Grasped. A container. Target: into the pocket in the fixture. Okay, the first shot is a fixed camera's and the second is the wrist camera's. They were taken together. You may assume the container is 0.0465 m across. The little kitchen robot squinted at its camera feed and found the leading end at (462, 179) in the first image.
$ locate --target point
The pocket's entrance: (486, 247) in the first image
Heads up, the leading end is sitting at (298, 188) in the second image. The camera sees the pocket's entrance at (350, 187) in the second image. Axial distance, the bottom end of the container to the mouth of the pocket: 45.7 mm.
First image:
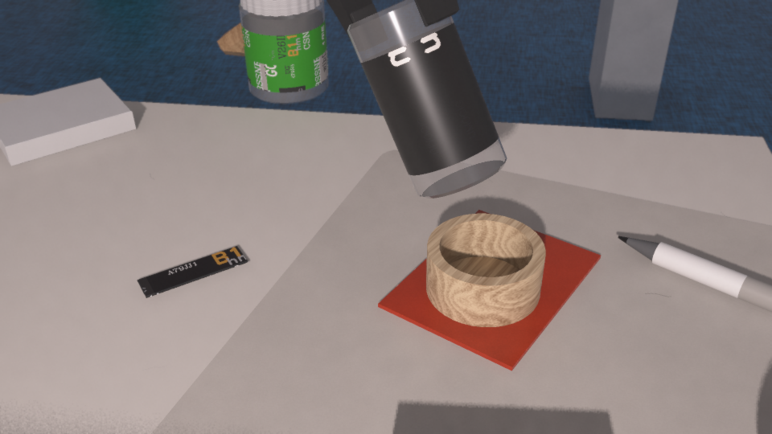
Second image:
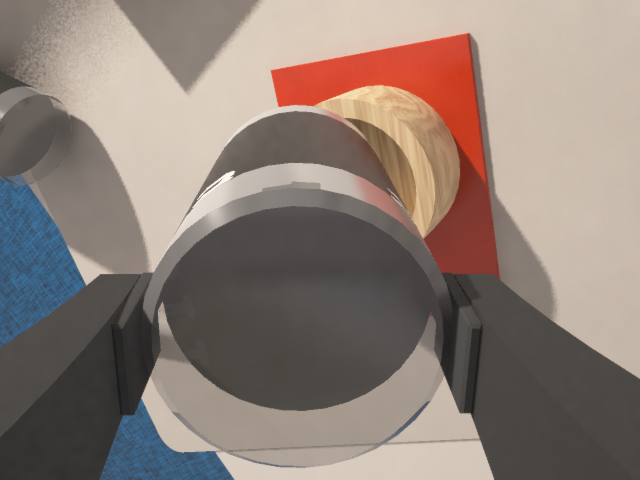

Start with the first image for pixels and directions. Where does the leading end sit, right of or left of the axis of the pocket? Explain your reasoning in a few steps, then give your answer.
Leading end at (462, 179), pocket at (486, 247)
Gap along the axis ≈ 45.7 mm
Pushed straight in, it lands at (458, 253)
Its miss has a component of 26.7 px left
Scale that way ≈ 1.94 px/mm
Offset = 26.7 / 1.94 = 13.8 mm
So: left
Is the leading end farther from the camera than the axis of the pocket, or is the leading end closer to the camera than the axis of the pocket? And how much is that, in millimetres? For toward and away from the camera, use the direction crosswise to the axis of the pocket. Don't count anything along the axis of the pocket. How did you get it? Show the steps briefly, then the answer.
The first image: leading end at (462, 179), pocket at (486, 247)
The second image: leading end at (298, 188), pocket at (350, 187)
Let g be the gap along the axis, d the offset away from the first image's camera, and s the offset to the right in the first image
s ≈ -13.8 mm
In the first image it looks 31.9 mm out along the axis: 0.79 g + 0.61 d + 0.01 s = 31.9
In the second image it looks -7.5 mm across the axis (down is positive): 1.0 d + 0.03 s = -7.5
Solving: g = 46.0 mm, d = -7.1 mm
So: 7.1 mm closer
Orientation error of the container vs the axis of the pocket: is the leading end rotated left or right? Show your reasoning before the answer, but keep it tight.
Leading end at (462, 179)
50 mm back along its center line: (423, 82)
If it were straight, that would be at (468, 84)
The difference has a component of 46.4 px left
At about 2.2 px/mm, that's 46.4 / 2.2 = 21.1 mm
Its back end leans asin(21.1 / 50) = 25° that way, so its leading end points right
So: right
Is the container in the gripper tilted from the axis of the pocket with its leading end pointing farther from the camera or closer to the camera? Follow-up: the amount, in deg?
17 degrees closer
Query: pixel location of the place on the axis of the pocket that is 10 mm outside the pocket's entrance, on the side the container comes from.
(487, 231)
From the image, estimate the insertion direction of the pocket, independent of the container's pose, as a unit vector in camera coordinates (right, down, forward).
[0.01, 0.81, 0.58]
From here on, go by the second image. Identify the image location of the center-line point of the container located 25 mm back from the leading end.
(298, 216)
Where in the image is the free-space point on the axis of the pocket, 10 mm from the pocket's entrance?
(337, 195)
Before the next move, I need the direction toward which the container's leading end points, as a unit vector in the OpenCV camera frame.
[-0.02, -0.32, 0.95]
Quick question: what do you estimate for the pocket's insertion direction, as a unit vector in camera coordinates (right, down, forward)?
[0.48, -0.34, 0.81]
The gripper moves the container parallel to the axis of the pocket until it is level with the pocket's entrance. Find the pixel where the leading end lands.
(366, 149)
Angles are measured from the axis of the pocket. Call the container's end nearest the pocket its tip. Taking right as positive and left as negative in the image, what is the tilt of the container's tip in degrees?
-30°
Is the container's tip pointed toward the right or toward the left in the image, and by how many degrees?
Toward the left, 30°
